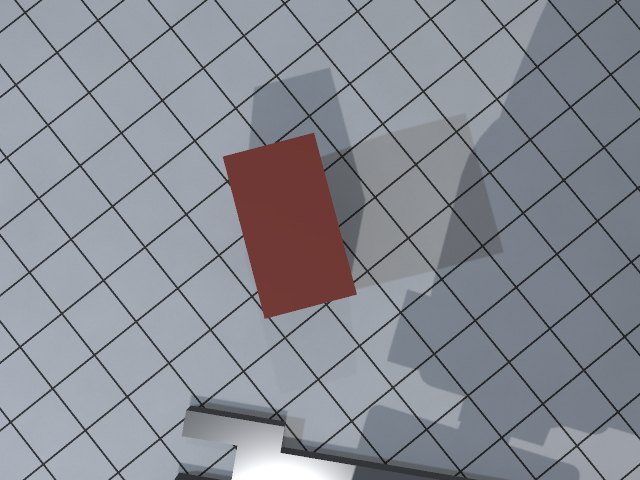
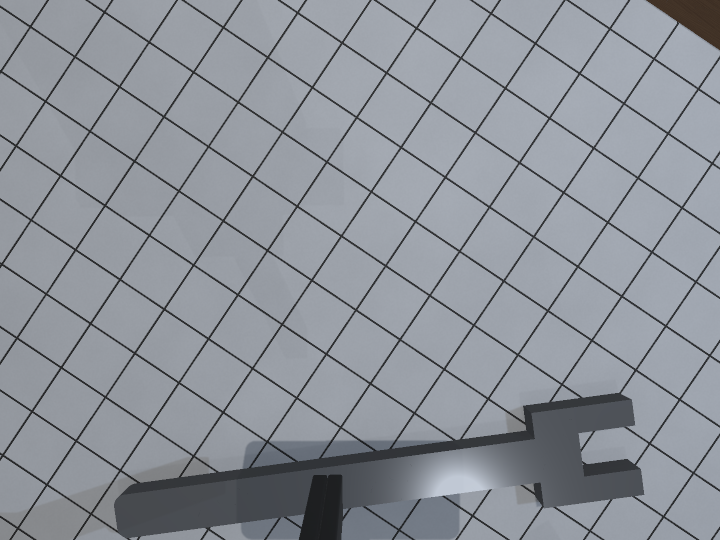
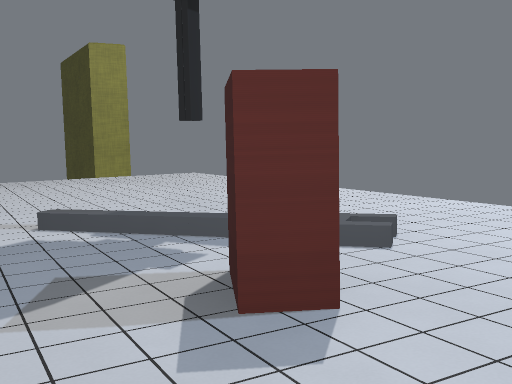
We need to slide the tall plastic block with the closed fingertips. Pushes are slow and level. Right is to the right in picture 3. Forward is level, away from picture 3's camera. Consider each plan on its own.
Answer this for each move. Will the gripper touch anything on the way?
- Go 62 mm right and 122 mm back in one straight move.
Yes
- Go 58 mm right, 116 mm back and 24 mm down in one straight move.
Yes
